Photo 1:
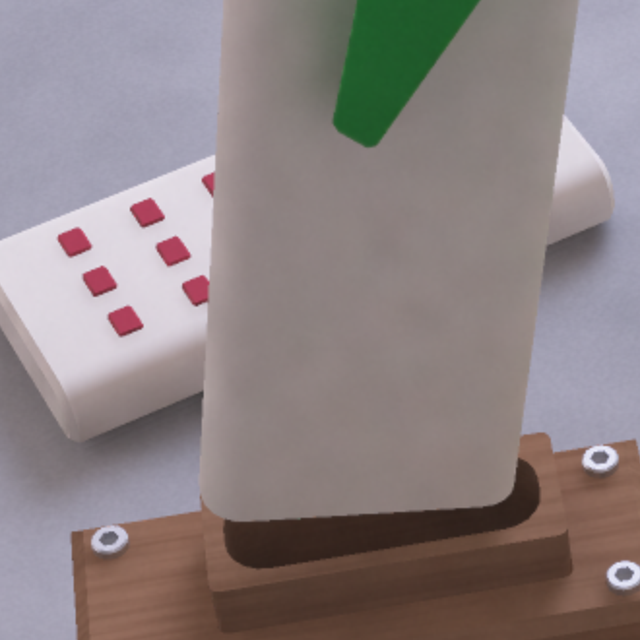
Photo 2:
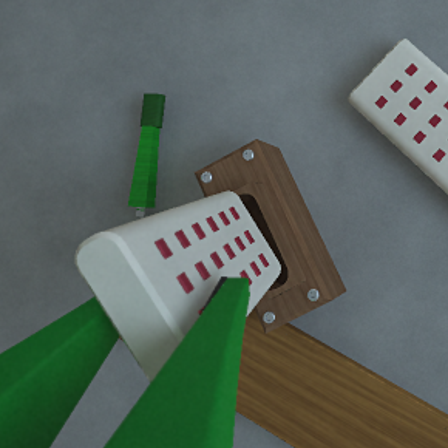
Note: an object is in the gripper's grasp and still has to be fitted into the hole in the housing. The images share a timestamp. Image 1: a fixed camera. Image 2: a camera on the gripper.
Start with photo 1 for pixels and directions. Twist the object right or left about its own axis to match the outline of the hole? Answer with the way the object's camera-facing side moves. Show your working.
Across its tip, its midline runs from (209, 496) to (501, 478)
Matched to the hole, that would run from (208, 490) to (503, 484)
So it's rolled about 3° right
Answer: Left
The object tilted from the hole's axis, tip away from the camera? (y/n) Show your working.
If it were straight, the object would be seen about 43° from end-on
It's seen about 47° from end-on
Its rear end leans 47 - 43 = 4° away from the camera, so its tip points towards the camera
Answer: No
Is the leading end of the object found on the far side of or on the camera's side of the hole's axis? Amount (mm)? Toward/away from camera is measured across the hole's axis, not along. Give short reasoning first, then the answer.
Photo 1: tip at (357, 487), hole at (382, 510)
Photo 2: tip at (246, 237), hole at (257, 241)
Let g be the gap along the axis, d the offset away from photo 1's camera, and s the offset to the right in photo 1
s ≈ -2.6 mm
In photo 1 it looks 3.5 mm out along the axis: 0.68 g + 0.73 d = 3.5
In photo 2 it looks 4.0 mm out along the axis: 0.38 g - 0.85 d - 0.36 s = 4.0
Solving: g = 6.1 mm, d = -0.9 mm
Answer: Camera's side, 0.9 mm
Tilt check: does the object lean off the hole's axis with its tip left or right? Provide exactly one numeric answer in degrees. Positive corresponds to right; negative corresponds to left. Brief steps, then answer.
Tip at (357, 487)
50 mm back along its center line: (385, 178)
If it were straight, that would be at (301, 200)
The difference has a component of 87.3 px right
At about 8.54 px/mm, that's 87.3 / 8.54 = 10.2 mm
Its rear end leans asin(10.2 / 50) = 12° that way, so its tip points left
Answer: -12
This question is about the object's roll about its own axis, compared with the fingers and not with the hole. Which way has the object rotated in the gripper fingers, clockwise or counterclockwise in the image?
Counterclockwise
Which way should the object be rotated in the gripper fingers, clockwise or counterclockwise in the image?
Clockwise
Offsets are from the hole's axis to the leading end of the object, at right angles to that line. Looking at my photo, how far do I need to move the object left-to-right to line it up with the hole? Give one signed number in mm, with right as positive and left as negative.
+2.6 mm
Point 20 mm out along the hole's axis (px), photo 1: (362, 404)
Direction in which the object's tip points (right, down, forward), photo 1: [-0.14, 0.74, 0.66]
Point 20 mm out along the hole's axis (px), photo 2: (236, 243)
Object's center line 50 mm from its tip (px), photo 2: (201, 268)
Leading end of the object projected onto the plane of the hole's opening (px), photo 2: (252, 236)
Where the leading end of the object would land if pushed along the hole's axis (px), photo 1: (363, 519)
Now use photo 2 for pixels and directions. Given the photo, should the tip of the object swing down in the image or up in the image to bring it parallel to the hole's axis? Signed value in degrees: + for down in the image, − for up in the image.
10
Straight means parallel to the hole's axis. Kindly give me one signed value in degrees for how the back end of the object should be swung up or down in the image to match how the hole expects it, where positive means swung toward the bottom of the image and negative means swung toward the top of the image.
-10°
